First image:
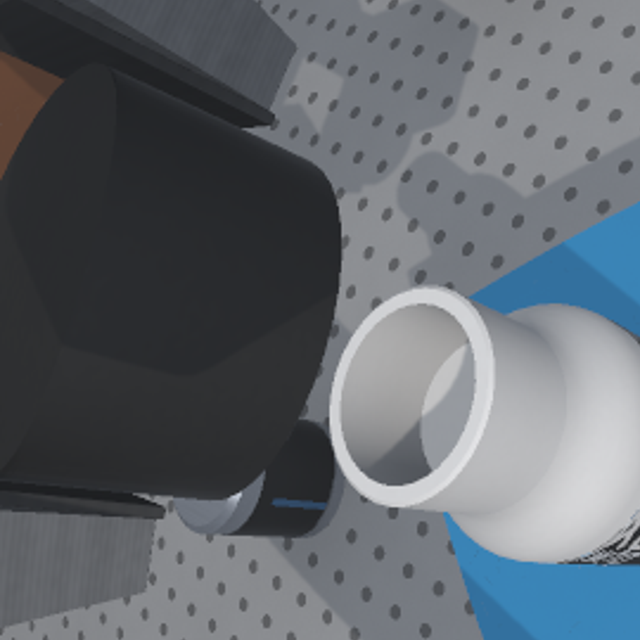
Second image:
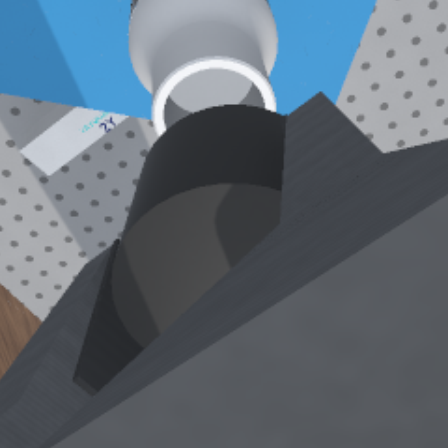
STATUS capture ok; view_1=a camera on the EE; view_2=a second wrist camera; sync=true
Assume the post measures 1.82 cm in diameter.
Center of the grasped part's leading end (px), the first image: (241, 325)
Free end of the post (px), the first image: (404, 393)
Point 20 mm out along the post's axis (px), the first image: (245, 349)
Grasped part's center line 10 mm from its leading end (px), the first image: (125, 293)
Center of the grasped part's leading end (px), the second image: (235, 192)
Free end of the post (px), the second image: (214, 114)
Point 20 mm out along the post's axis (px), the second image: (228, 198)
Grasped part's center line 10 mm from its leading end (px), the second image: (234, 240)
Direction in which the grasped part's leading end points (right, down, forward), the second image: [0.01, -0.44, 0.90]
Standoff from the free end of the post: 21 mm
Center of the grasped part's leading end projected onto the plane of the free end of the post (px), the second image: (220, 106)
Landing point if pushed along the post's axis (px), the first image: (405, 375)
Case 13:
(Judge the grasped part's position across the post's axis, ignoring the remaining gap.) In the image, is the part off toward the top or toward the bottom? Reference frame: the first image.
Top
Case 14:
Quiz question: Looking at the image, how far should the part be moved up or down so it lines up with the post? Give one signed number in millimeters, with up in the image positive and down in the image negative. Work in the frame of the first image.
-1 mm
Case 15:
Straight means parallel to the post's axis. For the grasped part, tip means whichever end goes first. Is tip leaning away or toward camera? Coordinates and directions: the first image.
toward
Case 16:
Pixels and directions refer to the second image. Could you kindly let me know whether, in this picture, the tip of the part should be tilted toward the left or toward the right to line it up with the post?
The tip should be tilted toward the left.
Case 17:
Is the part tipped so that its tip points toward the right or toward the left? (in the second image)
Its tip points toward the right.
